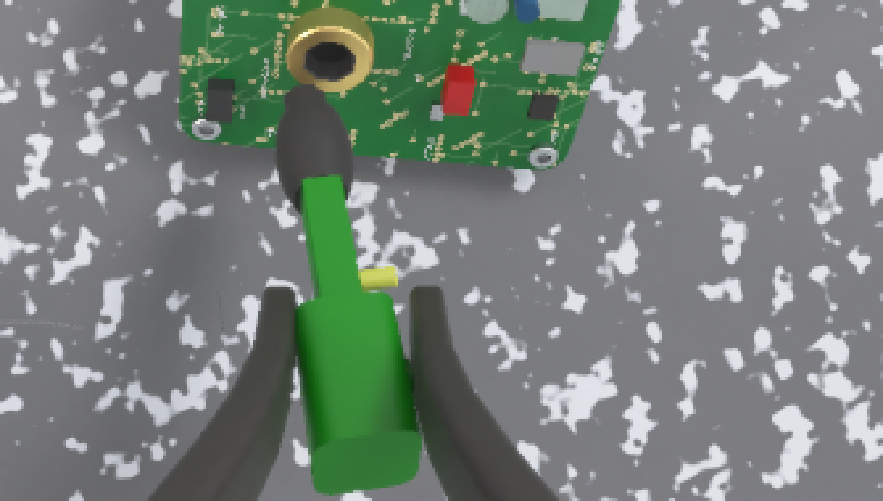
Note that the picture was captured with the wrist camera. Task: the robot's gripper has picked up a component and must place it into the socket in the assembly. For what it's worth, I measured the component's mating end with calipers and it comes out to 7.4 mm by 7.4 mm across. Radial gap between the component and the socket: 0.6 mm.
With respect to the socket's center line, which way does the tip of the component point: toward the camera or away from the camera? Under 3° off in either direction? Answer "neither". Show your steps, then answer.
If it were straight, the component would be seen about 43° from end-on
It's seen about 47° from end-on
Its back end leans 47 - 43 = 4° away from the camera, so its tip points toward the camera
=> toward
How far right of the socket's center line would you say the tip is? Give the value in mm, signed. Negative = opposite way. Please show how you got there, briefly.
Tip at (304,98), socket at (329,61)
Gap along the axis ≈ 3.6 mm
Pushed straight in, it lands at (304,85)
Its miss has a component of 24.1 px left
Scale that way ≈ 5.52 px/mm
Offset = 24.1 / 5.52 = 4.4 mm
=> -4.4
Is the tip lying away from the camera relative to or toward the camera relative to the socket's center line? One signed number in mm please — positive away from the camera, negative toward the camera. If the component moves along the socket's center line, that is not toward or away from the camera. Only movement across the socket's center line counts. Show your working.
Tip at (304,98), socket at (329,61)
Gap along the axis ≈ 3.6 mm
Pushed straight in, it lands at (304,85)
Its miss has a component of 24.1 px away from the camera
Scale that way ≈ 4.14 px/mm
Offset = 24.1 / 4.14 = 5.8 mm
=> 5.8
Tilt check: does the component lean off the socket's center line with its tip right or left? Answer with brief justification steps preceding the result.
Tip at (304,98)
50 mm back along its center line: (346,343)
If it were straight, that would be at (292,332)
The difference has a component of 54.9 px right
At about 6.84 px/mm, that's 54.9 / 6.84 = 8.0 mm
Its back end leans asin(8.0 / 50) = 9° that way, so its tip points left
=> left
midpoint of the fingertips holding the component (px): (352,313)
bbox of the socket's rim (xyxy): [305, 43, 354, 80]
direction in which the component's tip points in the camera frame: [-0.16, -0.69, 0.71]
